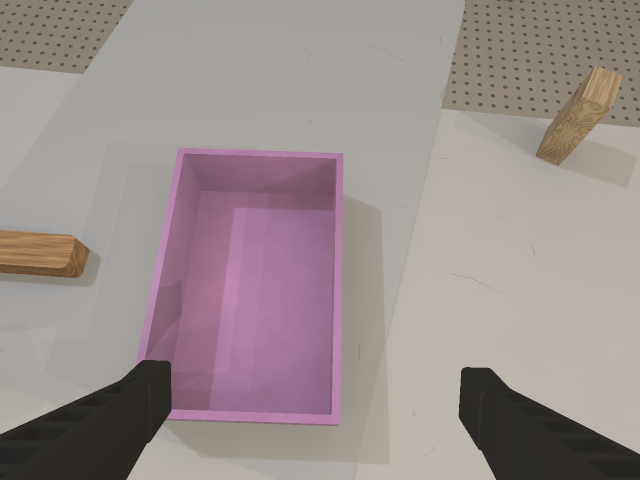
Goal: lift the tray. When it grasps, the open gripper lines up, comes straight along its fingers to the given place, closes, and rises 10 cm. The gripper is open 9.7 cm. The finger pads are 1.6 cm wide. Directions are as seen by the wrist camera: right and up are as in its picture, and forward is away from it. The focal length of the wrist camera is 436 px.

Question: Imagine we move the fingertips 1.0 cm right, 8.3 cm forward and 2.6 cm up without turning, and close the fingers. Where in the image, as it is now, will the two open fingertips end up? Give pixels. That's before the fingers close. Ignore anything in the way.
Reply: (244, 284) and (427, 288)

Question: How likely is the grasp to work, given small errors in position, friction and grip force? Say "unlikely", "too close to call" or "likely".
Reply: likely

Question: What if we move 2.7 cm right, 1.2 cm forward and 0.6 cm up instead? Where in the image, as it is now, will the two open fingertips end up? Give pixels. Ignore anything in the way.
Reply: (255, 359) and (521, 365)

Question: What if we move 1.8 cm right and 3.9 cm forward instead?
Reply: (245, 355) and (473, 360)

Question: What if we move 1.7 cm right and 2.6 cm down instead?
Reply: (221, 464) and (509, 470)

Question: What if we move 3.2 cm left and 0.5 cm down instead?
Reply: (77, 401) and (365, 408)

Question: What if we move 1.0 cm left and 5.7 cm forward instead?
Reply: (192, 345) and (399, 350)

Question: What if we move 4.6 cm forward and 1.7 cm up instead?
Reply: (207, 313) and (426, 318)
